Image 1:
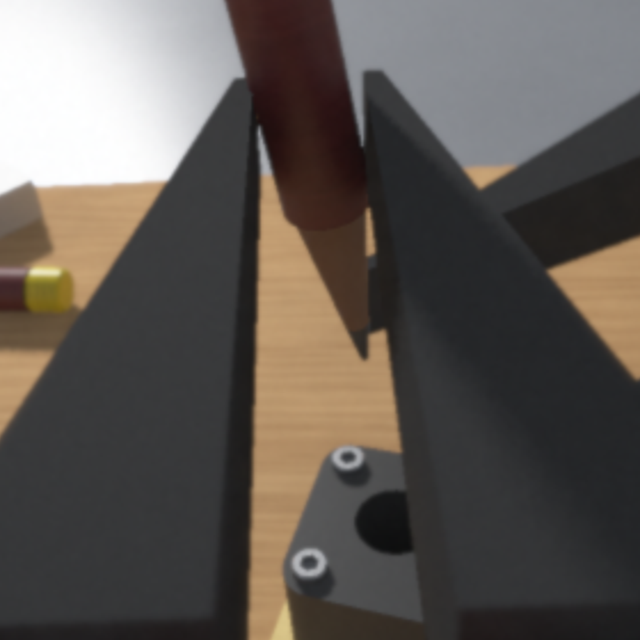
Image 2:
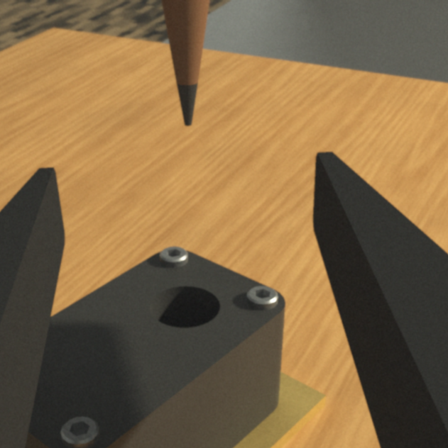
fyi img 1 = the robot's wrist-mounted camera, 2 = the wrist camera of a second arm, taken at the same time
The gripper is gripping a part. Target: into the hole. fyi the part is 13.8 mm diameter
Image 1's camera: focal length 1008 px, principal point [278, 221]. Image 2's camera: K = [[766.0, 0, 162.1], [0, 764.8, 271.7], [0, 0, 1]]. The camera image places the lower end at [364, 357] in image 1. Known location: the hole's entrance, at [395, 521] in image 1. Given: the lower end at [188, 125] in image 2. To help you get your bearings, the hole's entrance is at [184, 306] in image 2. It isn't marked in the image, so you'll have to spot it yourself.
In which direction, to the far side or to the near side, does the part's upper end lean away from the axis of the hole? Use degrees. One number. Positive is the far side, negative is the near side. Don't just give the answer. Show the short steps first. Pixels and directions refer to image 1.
If it were straight, the part would be seen about 49° from end-on
It's seen about 46° from end-on
Its upper end leans 49 - 46 = 3° to the near side, so its lower end points to the far side
=> -3

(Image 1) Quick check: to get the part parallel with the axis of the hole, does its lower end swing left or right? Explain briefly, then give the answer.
Lower end at [364, 357]
50 mm back along its center line: [303, 105]
If it were straight, that would be at [344, 90]
The difference has a component of 41.4 px left
At about 7.12 px/mm, that's 41.4 / 7.12 = 5.8 mm
Its upper end leans asin(5.8 / 50) = 7° that way, so its lower end points right
=> left
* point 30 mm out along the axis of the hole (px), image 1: [388, 406]
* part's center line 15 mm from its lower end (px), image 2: [186, 46]
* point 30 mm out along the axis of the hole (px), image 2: [182, 185]
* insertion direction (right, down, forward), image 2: [0.03, 0.83, 0.55]
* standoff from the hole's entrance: 41.6 mm
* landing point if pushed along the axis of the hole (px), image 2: [190, 297]
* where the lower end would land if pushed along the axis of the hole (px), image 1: [377, 522]

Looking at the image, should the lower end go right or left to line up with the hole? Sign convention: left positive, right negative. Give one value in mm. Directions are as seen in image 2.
1.4

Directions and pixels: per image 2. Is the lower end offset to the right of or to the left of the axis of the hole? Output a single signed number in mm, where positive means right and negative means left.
1.4

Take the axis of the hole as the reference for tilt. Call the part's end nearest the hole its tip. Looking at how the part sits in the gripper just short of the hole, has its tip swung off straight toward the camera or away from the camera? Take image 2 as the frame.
Its tip has swung 7° toward the camera.

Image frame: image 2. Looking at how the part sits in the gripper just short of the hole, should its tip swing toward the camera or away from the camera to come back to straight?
Its tip should swing 7° away from the camera.
